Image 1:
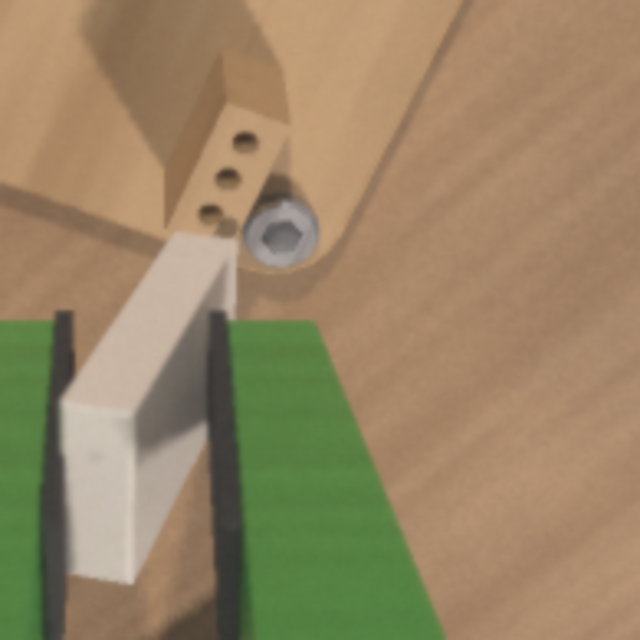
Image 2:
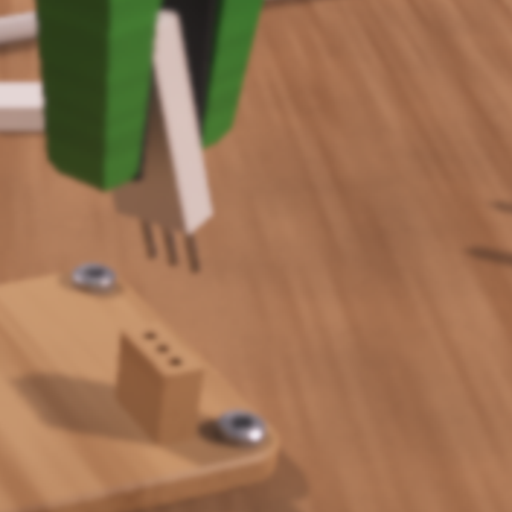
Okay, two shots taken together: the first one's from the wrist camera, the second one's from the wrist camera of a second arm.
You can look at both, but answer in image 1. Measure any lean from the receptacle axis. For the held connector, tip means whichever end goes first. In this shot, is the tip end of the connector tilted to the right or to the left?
It's tilted to the right.
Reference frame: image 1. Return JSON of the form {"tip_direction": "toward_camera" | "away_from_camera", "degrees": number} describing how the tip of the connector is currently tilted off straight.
{"tip_direction": "away_from_camera", "degrees": 8}
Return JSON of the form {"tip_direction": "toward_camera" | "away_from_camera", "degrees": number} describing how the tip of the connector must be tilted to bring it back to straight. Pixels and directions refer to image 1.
{"tip_direction": "toward_camera", "degrees": 8}
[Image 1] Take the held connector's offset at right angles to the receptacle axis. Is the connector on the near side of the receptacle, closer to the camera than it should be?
No
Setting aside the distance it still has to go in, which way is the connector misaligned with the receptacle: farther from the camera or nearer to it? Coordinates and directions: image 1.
Farther
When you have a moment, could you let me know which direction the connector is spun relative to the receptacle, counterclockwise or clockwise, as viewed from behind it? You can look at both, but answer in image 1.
Counterclockwise
